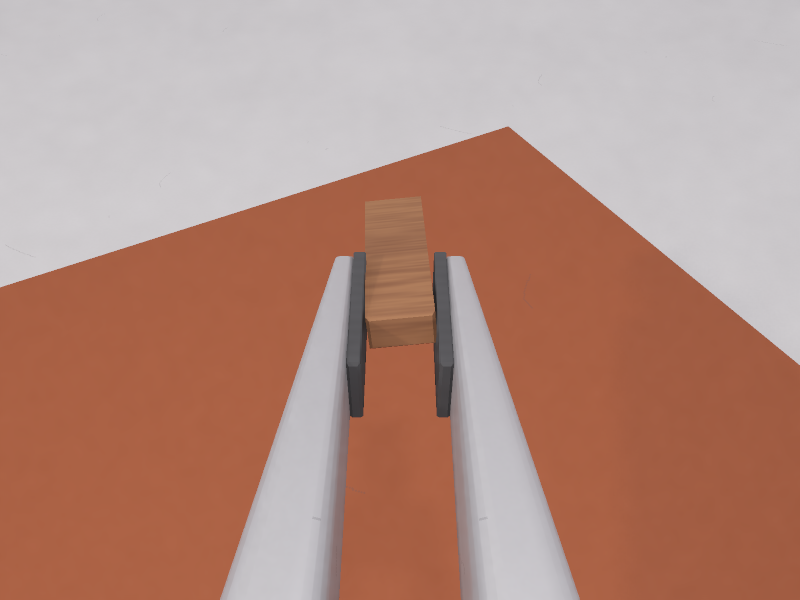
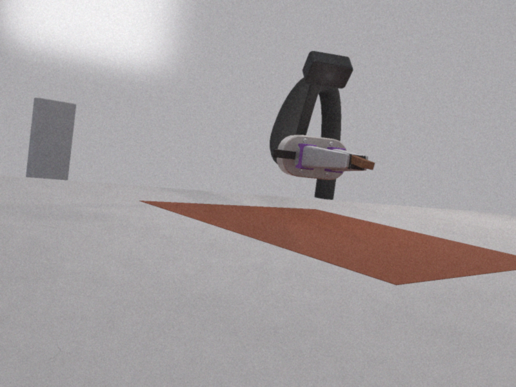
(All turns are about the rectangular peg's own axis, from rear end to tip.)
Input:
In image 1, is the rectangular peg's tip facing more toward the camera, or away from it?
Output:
Away
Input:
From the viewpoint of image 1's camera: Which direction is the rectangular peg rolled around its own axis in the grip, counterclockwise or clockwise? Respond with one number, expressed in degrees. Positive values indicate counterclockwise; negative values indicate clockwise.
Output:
5
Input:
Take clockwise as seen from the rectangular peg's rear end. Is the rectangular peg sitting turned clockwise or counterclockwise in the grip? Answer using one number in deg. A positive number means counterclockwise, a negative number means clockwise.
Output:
5
